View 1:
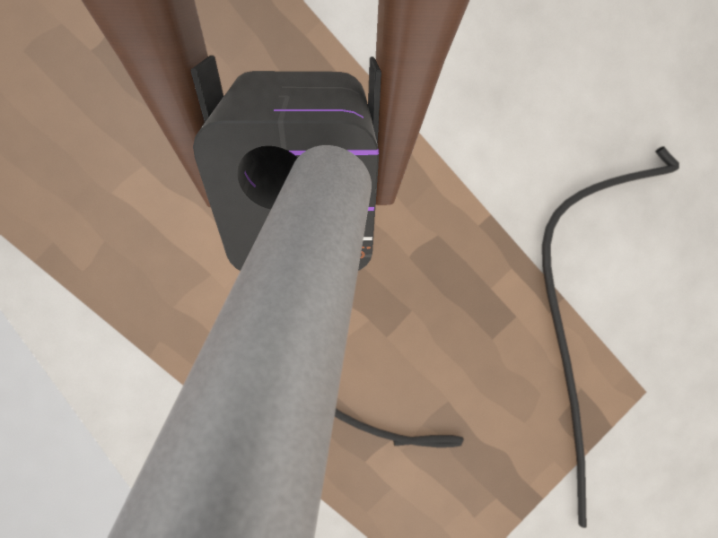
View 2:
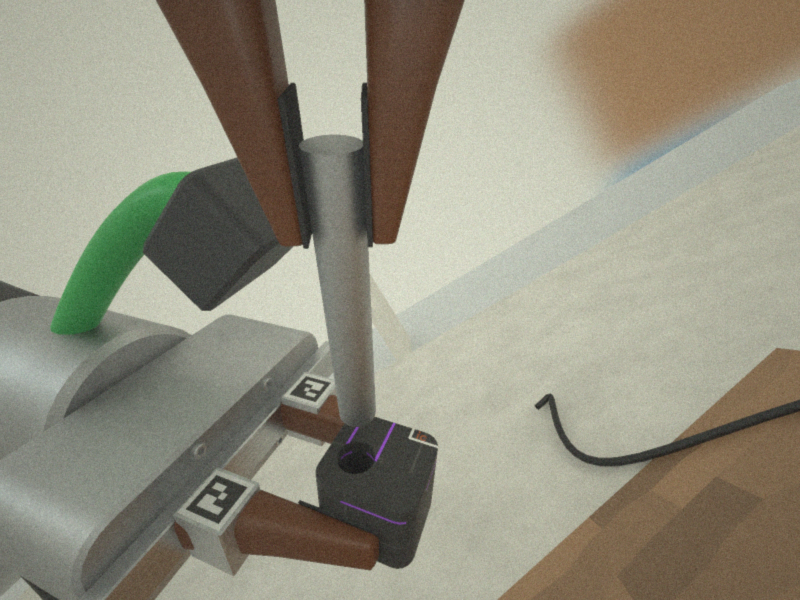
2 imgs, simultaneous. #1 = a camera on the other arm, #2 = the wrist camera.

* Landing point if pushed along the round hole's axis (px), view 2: [358, 430]
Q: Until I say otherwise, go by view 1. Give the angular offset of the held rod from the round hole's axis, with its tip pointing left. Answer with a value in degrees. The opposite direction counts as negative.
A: -9
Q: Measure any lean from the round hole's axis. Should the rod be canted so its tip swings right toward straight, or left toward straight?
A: Left
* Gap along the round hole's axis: 8.8 mm
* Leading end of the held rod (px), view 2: [357, 410]
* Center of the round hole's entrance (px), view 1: [274, 180]
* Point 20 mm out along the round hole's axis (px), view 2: [354, 409]
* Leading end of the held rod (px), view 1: [331, 184]
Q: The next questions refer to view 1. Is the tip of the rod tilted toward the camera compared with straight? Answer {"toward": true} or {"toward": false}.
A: {"toward": true}
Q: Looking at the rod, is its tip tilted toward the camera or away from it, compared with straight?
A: toward
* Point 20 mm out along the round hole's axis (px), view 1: [255, 258]
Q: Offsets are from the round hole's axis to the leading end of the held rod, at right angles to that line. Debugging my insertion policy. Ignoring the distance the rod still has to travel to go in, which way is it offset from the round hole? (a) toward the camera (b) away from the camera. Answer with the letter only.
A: a
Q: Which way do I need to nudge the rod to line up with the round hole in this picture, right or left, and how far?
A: Left, 8.7 mm
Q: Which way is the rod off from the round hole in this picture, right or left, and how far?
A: Right, 8.7 mm
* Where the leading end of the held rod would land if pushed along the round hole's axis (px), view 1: [331, 157]
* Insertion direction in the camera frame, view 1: [-0.06, -0.69, 0.72]
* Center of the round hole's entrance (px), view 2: [356, 456]
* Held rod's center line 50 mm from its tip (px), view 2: [345, 286]
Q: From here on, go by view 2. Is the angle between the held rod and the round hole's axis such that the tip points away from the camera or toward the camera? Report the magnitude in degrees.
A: Away, 10°
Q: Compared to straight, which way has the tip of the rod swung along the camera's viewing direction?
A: Away from the camera
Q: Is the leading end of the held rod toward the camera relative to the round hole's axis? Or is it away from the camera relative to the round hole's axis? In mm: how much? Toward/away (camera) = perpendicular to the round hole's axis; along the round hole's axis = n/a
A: Away, 10.5 mm
